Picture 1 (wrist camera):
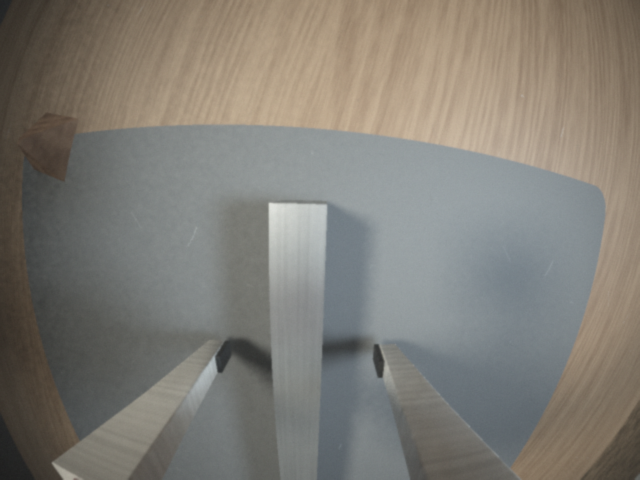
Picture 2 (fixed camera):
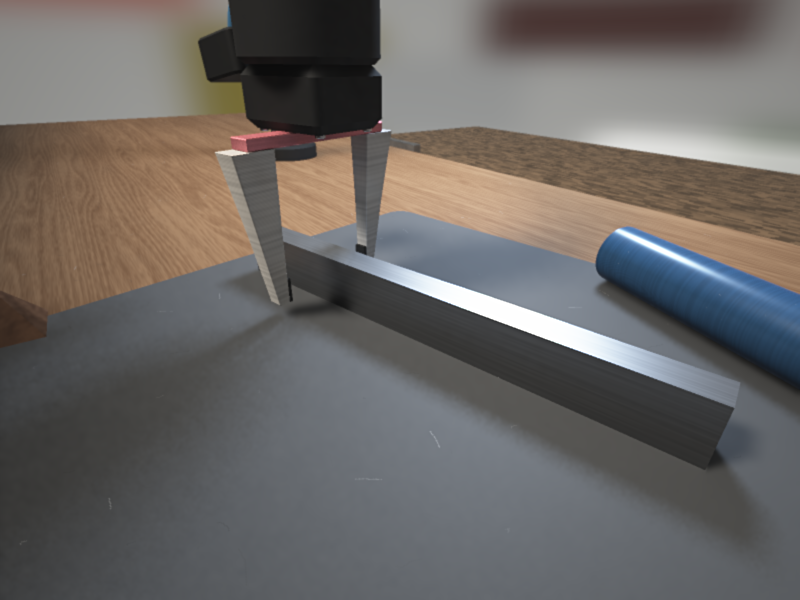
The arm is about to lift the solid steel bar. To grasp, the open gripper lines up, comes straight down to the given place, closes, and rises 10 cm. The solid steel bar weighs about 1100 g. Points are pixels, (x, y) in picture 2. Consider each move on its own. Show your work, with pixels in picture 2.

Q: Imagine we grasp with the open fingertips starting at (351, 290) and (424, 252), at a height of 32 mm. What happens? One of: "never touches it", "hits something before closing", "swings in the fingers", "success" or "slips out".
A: Way in: clear.
Between the pads: nothing. They close 3 mm short of it.
Answer: never touches it

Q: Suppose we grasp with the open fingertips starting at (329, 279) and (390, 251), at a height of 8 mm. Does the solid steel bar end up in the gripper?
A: Way in: a finger hits the solid steel bar at (320, 247).
Answer: No

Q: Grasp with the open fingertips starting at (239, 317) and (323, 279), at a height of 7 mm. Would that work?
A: Way in: a finger hits the solid steel bar at (327, 247).
Answer: No

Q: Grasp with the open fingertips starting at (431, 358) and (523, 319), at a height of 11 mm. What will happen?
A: Way in: clear.
The fingers overlap it by 19 mm from their tips.
Width at the pads: 20 mm
Once gripped, the pads press on it about 15° from head-on.
Weight: about 1100 g
Center of mass: (420, 307), 36 mm horizontally from the middle of where it's gripped
That's more twist than the pads can resist.
Answer: It swings in the fingers, since they grip too far from its center of mass.

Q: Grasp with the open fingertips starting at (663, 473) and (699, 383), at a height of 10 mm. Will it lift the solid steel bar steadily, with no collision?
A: Way in: clear.
The fingers overlap it by 19 mm from their tips.
Width at the pads: 17 mm
Once gripped, the pads press on it head-on.
Weight: about 1100 g
Center of mass: (420, 307), 126 mm horizontally from the middle of where it's gripped
That's more twist than the pads can resist.
Answer: No
